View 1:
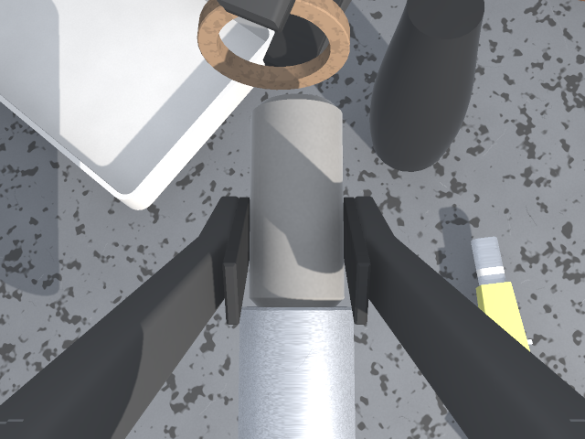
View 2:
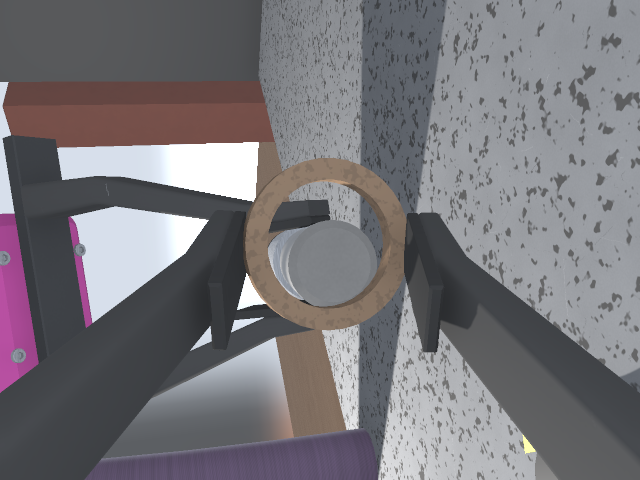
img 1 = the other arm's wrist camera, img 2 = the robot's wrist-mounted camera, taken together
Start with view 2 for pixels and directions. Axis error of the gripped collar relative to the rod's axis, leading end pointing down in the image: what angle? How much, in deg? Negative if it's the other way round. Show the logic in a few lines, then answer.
Leading end at (324,244)
10 mm back along its center line: (339,244)
If it were straight, that would be at (330,243)
The difference has a component of 0.5 px down in the image
At about 5.0 px/mm, that's 0.5 / 5.0 = 0.1 mm
Its back end leans asin(0.1 / 10) = 1° that way, so its leading end points up in the image
Final answer: -1
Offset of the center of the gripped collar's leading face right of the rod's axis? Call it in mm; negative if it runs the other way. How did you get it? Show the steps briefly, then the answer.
Leading end at (324,244), rod at (334,265)
Gap along the axis ≈ 13.2 mm
Pushed straight on, it lands at (318,244)
Its miss has a component of 15.9 px left
Scale that way ≈ 4.16 px/mm
Offset = 15.9 / 4.16 = 3.8 mm
Final answer: -3.8
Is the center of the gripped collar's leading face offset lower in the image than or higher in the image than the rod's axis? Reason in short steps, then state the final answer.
Leading end at (324,244), rod at (334,265)
Gap along the axis ≈ 13.2 mm
Pushed straight on, it lands at (318,244)
Its miss has a component of 20.6 px up in the image
Scale that way ≈ 4.19 px/mm
Offset = 20.6 / 4.19 = 4.9 mm
Final answer: Higher
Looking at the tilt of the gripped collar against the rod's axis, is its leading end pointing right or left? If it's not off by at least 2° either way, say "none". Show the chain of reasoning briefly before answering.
Leading end at (324,244)
10 mm back along its center line: (339,244)
If it were straight, that would be at (330,243)
The difference has a component of 8.7 px right
At about 4.96 px/mm, that's 8.7 / 4.96 = 1.8 mm
Its back end leans asin(1.8 / 10) = 10° that way, so its leading end points left
Final answer: Left
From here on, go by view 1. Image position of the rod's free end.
(296,107)
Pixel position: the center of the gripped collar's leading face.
(273,49)
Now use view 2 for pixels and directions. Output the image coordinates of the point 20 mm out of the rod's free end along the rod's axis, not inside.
(347,267)
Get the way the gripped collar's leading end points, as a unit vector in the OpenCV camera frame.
[-0.29, 0.00, 0.96]
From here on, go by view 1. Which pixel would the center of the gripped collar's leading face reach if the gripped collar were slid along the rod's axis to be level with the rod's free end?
(273,103)
